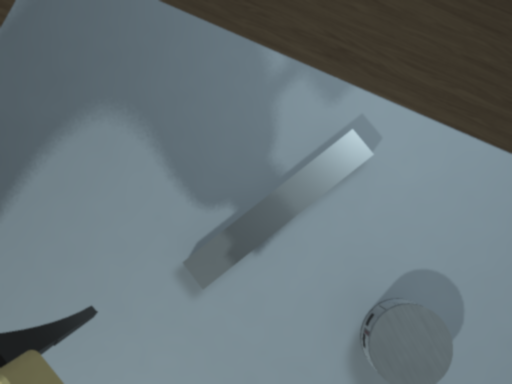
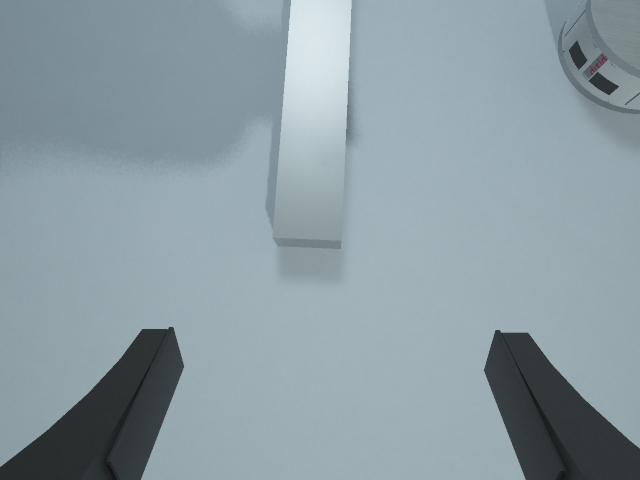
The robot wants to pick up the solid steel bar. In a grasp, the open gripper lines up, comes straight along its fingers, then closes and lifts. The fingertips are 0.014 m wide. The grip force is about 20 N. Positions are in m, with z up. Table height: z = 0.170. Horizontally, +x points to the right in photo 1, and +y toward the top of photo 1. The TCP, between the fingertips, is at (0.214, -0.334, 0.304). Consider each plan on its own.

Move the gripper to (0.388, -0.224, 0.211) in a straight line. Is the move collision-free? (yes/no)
yes

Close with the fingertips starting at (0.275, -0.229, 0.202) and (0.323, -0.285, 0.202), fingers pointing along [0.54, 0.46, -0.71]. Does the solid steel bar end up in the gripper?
No.

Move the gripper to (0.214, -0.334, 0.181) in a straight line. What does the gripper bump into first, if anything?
Nothing

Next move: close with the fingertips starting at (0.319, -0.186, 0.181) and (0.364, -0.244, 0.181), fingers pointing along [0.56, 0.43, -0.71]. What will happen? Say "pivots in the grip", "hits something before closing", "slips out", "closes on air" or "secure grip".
secure grip
